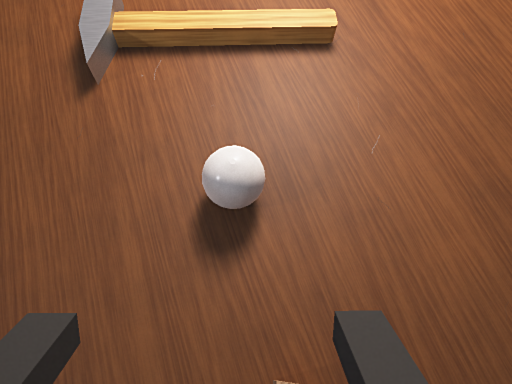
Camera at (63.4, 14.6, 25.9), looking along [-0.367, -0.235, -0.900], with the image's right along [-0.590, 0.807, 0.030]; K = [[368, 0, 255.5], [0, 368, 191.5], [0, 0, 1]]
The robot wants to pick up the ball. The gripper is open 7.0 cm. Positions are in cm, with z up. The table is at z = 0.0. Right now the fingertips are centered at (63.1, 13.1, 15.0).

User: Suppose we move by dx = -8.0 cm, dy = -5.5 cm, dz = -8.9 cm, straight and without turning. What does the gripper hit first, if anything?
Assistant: Nothing
